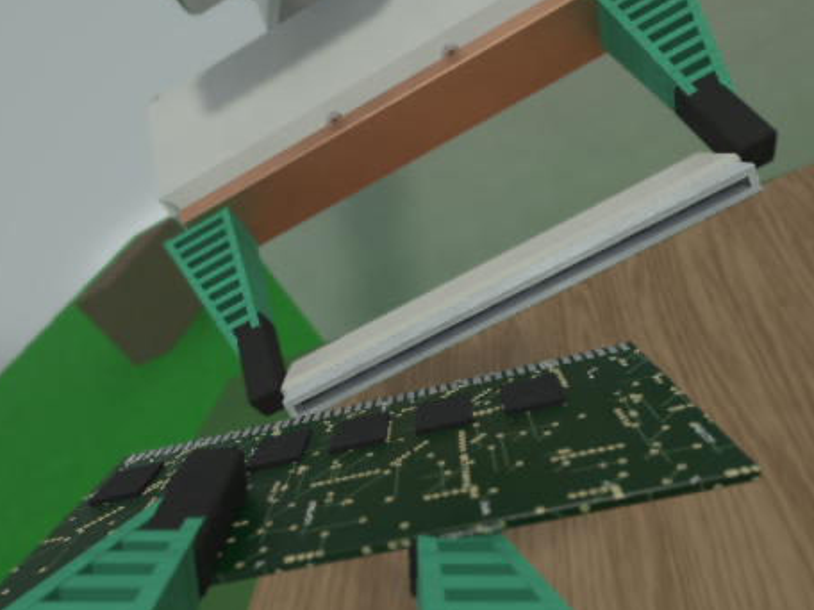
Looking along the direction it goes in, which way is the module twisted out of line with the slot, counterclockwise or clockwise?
It's twisted 13° clockwise out of line.
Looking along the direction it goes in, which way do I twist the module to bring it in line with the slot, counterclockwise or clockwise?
Twist it 13° counterclockwise.
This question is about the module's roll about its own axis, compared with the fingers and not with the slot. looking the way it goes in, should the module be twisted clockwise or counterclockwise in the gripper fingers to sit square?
clockwise
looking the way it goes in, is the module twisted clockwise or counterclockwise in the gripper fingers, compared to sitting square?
counterclockwise
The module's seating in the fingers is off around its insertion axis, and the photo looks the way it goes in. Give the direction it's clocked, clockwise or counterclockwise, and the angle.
counterclockwise, 15°
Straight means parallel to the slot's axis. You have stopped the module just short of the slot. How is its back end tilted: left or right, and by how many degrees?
Left, 3°
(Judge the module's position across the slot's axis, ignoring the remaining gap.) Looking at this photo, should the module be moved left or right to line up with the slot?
It should be moved right.
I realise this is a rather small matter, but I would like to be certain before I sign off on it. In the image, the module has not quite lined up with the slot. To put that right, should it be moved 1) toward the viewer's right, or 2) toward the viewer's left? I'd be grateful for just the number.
1
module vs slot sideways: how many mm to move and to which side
31.4 mm, right
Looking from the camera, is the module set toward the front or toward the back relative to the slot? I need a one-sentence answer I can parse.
It is set toward the back.
